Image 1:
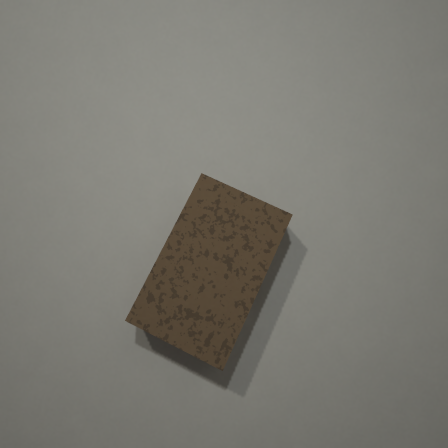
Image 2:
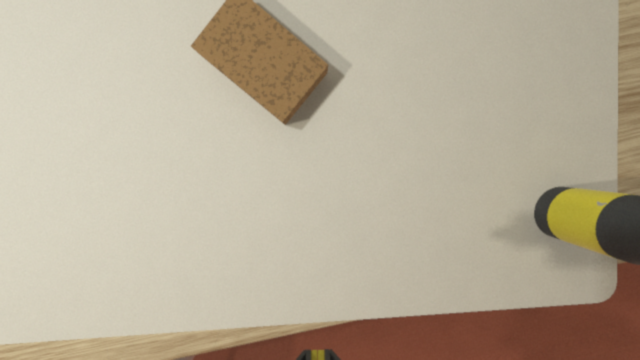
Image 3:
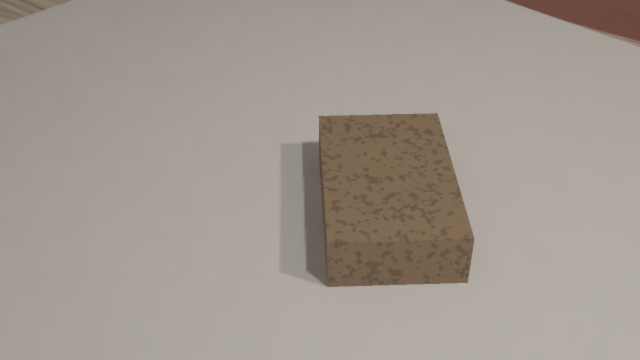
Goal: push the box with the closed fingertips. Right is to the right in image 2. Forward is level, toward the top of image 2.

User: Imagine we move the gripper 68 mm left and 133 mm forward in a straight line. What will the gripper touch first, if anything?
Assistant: Nothing
